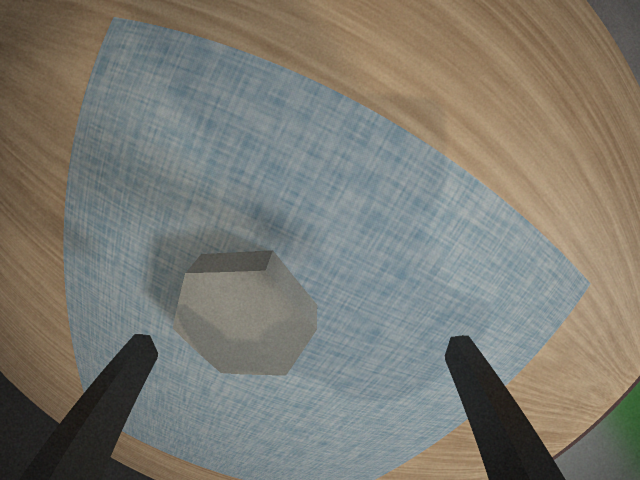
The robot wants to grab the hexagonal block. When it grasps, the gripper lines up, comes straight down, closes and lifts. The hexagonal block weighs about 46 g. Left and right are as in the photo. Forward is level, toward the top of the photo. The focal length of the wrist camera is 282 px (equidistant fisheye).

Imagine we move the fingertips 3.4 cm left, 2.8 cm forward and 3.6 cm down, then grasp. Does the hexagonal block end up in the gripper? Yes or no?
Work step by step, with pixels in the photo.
Open fingertips: (117, 235) and (343, 229)
Their height above the table: 0.6 cm
Way in: clear.
Between the pads: nothing. They close 0.6 cm to the side of it.
Answer: No

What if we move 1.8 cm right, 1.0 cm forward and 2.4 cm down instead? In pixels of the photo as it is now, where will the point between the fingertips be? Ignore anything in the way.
(346, 289)

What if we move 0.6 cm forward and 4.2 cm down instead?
(300, 276)
